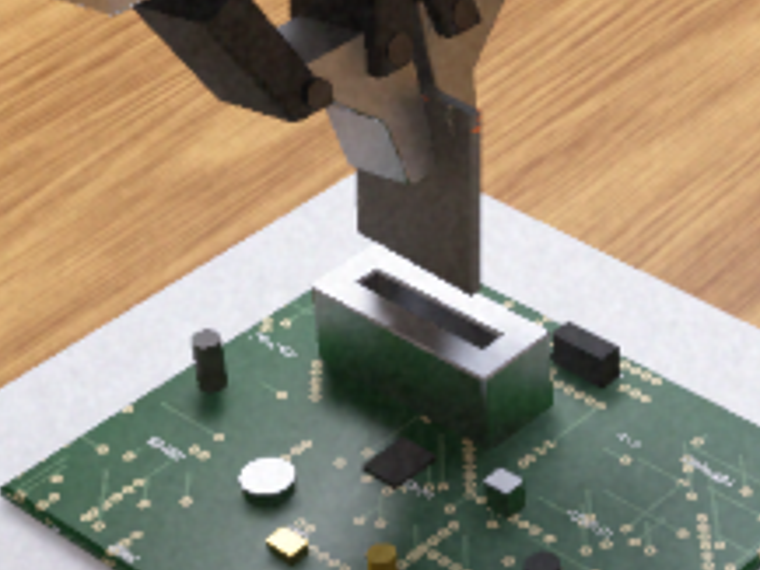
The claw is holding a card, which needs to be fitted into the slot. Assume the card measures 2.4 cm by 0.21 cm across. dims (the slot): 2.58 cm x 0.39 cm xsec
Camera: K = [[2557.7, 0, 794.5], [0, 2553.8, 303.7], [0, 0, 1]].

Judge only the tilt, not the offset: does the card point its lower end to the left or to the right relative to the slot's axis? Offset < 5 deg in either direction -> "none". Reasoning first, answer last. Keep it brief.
Lower end at [418, 262]
10 mm back along its center line: [417, 208]
If it were straight, that would be at [413, 208]
The difference has a component of 4.4 px to the right
At about 6.81 px/mm, that's 4.4 / 6.81 = 0.6 mm
Its upper end leans asin(0.6 / 10) = 3° that way, so its lower end points to the left
=> none
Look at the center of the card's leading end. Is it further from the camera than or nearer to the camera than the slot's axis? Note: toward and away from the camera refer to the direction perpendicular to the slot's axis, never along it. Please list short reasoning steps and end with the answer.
Lower end at [418, 262], slot at [428, 307]
Gap along the axis ≈ 4.7 mm
Pushed straight in, it lands at [420, 287]
Its miss has a component of 20.4 px further from the camera
Scale that way ≈ 3.97 px/mm
Offset = 20.4 / 3.97 = 5.1 mm
=> Further
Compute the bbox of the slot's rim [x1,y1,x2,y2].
[358, 269, 500, 347]
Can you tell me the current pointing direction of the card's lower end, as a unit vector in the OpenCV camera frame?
[-0.07, 0.80, 0.59]
